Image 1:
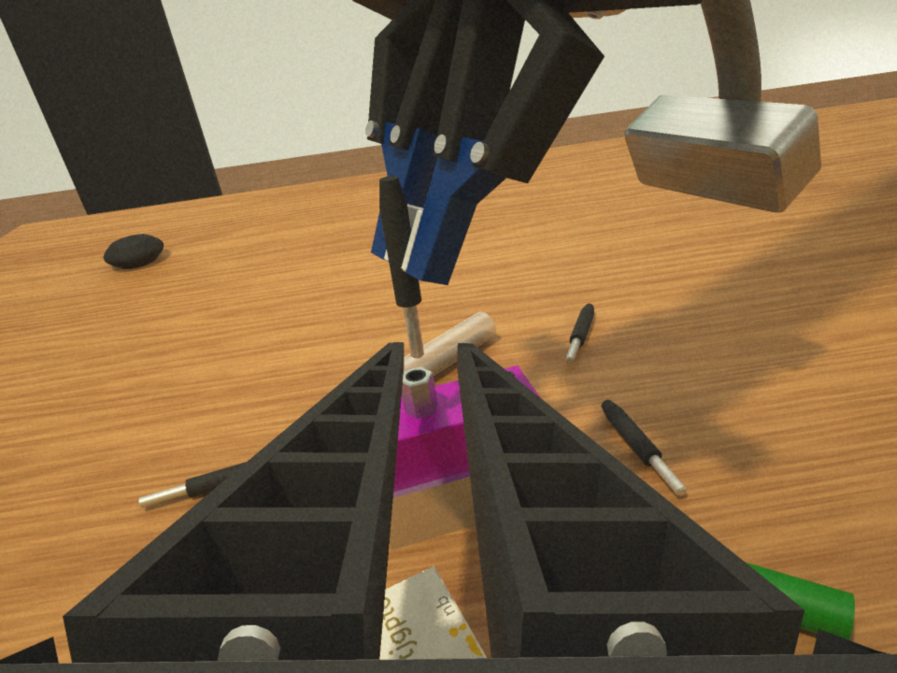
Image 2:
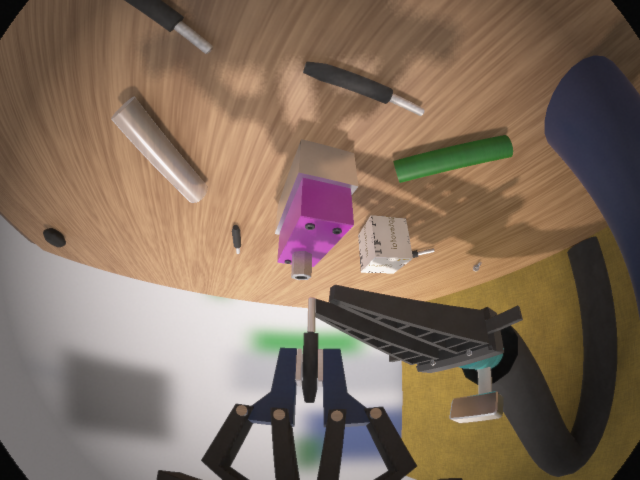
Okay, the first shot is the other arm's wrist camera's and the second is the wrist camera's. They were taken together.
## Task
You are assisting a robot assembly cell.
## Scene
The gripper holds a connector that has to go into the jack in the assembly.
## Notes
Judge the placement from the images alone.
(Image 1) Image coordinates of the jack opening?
(415, 375)
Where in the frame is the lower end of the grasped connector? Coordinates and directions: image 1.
(417, 356)
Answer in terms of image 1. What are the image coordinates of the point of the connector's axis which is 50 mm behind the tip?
(390, 189)
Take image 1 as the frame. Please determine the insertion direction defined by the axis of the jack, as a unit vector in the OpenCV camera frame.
[0.12, 0.86, 0.50]
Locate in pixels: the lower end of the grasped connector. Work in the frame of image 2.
(312, 297)
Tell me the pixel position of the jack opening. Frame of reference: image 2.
(301, 277)
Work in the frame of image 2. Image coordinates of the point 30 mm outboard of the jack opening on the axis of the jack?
(299, 336)
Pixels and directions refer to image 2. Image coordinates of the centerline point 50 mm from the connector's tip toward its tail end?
(309, 396)
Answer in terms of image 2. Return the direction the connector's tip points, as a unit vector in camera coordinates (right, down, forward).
[0.02, -0.89, 0.45]
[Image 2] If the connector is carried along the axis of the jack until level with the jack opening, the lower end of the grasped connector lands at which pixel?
(312, 278)
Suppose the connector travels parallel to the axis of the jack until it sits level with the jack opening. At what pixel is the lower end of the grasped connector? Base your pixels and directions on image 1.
(422, 384)
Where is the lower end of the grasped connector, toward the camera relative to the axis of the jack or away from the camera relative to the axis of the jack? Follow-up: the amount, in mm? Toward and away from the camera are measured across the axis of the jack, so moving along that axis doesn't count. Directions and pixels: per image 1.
Toward, 6 mm
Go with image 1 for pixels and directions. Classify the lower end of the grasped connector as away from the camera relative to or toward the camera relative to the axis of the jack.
Toward
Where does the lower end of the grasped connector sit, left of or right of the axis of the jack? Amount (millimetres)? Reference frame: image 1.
Right, 2 mm
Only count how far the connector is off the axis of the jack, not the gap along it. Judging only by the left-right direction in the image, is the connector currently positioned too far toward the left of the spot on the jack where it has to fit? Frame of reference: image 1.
No
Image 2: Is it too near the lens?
No
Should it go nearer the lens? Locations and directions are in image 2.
Yes
